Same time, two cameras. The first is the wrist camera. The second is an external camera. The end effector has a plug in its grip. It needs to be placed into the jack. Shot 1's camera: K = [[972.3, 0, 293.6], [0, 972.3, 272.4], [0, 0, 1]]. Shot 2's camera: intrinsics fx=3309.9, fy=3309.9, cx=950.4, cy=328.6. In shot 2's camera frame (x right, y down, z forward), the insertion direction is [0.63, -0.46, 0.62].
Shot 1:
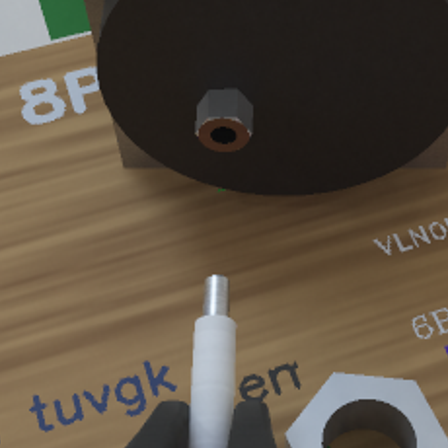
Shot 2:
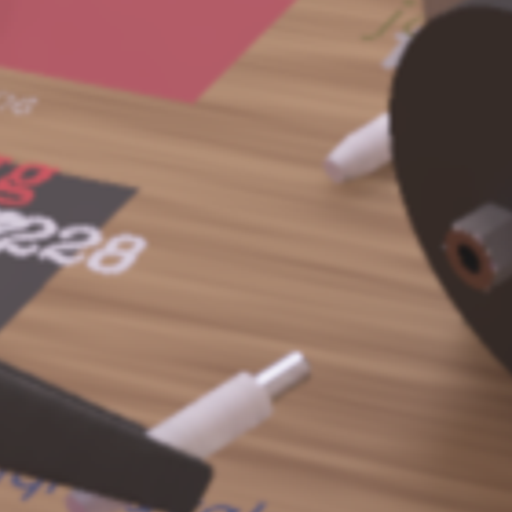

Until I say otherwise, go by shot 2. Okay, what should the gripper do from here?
It's lined up and straight, so guide it straight in.
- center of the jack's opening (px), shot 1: (223, 135)
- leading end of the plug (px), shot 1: (217, 279)
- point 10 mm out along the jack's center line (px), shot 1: (222, 169)
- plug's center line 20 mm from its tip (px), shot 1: (213, 364)
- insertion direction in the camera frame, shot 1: [0.00, -0.85, 0.53]
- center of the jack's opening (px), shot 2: (469, 258)
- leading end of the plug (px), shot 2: (303, 364)
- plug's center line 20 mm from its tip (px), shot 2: (213, 422)
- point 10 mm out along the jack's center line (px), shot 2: (428, 284)
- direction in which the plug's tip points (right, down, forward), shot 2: [0.62, -0.47, 0.62]
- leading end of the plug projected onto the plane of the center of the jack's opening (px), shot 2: (469, 259)
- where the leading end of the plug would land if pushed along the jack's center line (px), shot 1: (224, 136)
